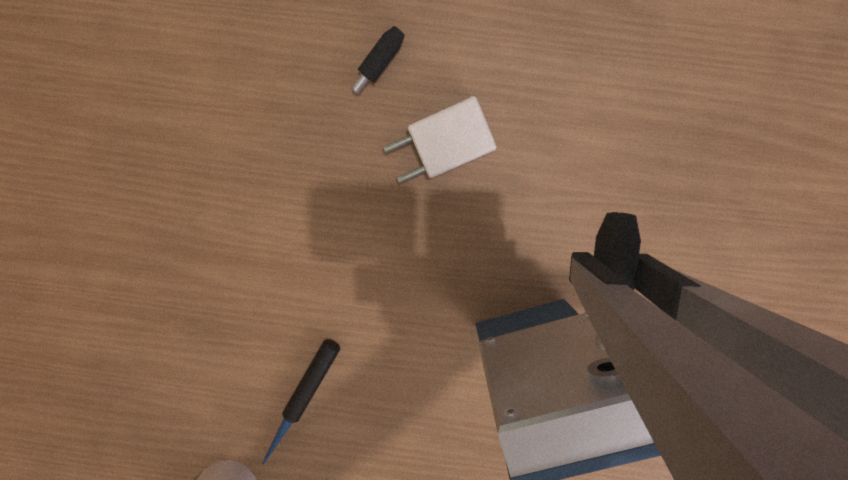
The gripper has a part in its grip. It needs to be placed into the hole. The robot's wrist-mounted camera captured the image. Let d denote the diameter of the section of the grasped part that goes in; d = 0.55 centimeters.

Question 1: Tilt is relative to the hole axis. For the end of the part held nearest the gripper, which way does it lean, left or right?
right
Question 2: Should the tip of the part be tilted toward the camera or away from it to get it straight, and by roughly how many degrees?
Toward the camera, 2°
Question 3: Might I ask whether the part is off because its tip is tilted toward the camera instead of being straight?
No
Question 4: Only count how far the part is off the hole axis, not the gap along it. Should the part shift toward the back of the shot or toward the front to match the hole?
Toward the back
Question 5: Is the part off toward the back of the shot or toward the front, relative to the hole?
Toward the front
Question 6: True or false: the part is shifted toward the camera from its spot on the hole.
True
